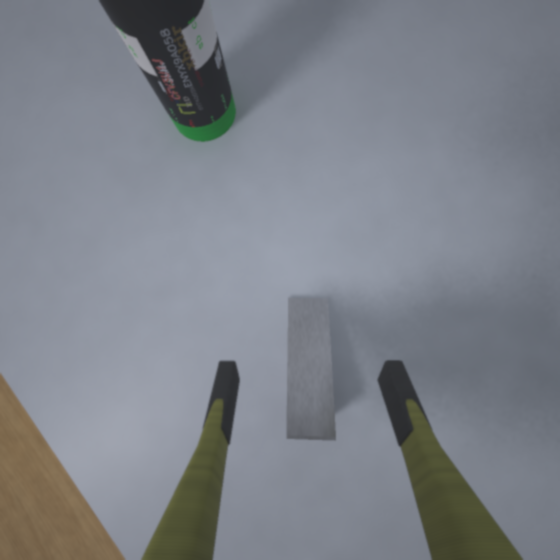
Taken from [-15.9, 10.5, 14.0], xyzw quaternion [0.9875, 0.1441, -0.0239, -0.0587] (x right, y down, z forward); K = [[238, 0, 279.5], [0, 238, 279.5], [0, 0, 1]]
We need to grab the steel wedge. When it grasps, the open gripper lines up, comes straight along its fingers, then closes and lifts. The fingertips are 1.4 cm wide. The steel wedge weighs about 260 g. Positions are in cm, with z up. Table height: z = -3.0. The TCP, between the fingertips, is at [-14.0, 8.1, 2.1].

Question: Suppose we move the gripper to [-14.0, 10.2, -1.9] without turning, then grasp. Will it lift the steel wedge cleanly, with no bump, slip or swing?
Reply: Yes

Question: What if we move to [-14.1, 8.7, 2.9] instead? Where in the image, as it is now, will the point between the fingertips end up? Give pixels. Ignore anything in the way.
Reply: [313, 359]
